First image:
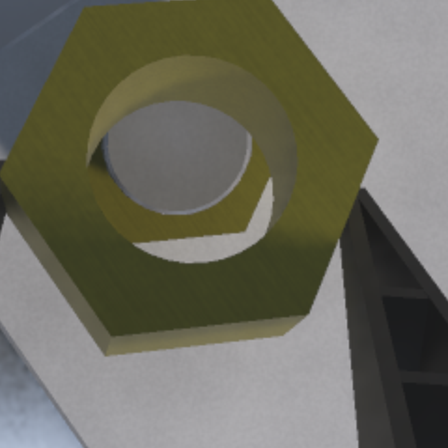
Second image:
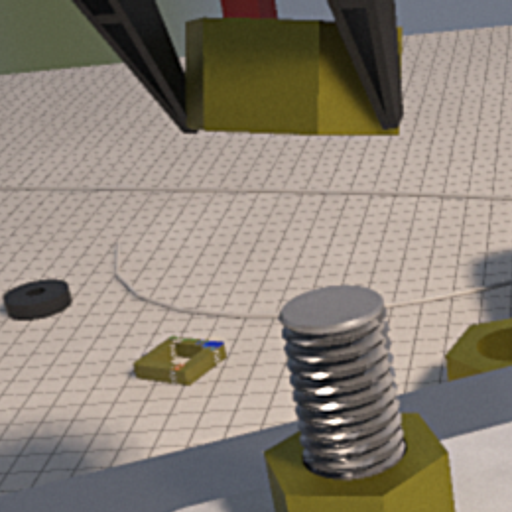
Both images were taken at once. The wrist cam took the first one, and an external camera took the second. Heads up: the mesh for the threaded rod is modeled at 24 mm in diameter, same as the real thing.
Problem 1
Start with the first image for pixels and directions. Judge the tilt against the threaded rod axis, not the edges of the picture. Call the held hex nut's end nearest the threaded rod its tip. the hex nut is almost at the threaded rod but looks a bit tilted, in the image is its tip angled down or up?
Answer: its tip is angled down.
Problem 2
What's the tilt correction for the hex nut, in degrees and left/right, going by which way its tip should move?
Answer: 3.5° right
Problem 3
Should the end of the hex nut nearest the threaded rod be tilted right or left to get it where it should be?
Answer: right
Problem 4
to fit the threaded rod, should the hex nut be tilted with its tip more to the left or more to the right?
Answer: right
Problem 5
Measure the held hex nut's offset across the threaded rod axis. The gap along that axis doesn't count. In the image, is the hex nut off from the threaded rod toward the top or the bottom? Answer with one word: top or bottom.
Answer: bottom
